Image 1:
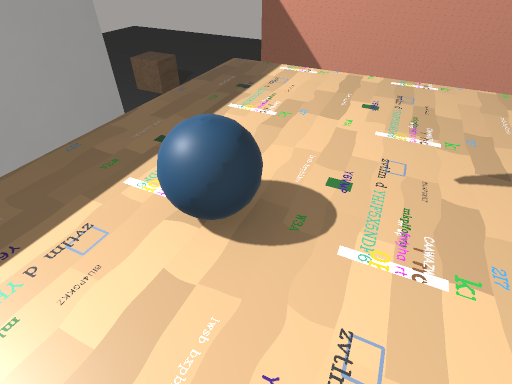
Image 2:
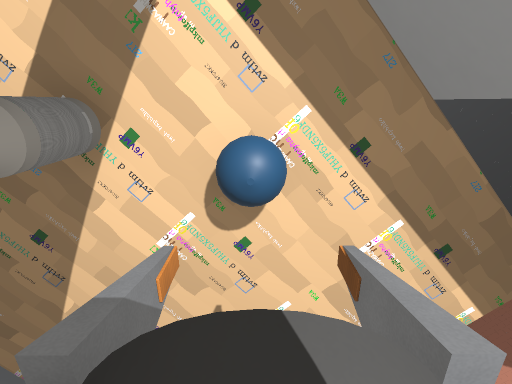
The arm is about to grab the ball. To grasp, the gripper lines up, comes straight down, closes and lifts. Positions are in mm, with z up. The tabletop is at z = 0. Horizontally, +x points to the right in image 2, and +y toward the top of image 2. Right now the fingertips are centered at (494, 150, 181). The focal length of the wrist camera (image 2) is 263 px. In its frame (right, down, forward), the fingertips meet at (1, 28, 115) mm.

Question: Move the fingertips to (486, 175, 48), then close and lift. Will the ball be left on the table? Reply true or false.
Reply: true

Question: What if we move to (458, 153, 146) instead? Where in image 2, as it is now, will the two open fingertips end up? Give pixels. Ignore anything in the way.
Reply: (132, 216) and (257, 216)

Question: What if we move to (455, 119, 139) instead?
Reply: (140, 261) and (251, 260)

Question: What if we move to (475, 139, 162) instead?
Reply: (154, 254) and (288, 253)

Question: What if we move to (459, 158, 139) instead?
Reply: (137, 203) and (258, 203)

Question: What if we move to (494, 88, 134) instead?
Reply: (206, 295) and (308, 295)

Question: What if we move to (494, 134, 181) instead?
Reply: (181, 285) and (334, 284)

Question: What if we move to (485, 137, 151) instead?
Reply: (180, 245) and (305, 244)
